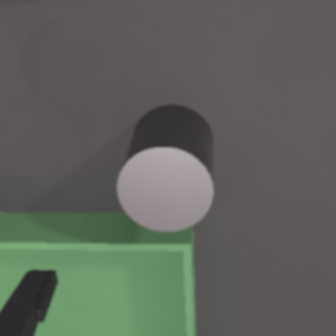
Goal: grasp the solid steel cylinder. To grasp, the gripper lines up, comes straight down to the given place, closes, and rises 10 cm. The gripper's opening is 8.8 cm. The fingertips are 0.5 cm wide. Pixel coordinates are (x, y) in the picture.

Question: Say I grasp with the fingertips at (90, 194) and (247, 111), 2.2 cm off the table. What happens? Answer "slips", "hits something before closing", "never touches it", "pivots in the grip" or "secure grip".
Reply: secure grip
